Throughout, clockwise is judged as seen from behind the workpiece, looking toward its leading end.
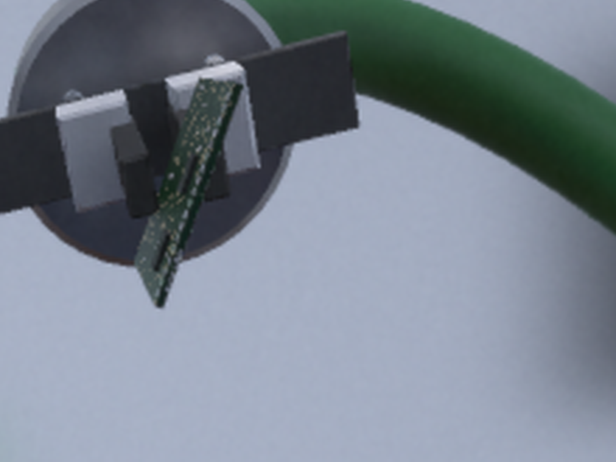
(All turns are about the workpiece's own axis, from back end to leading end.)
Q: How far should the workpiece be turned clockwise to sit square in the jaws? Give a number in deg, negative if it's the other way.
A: 31
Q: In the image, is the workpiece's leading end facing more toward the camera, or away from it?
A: Toward
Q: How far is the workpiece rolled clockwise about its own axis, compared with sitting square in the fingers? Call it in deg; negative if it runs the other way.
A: -31
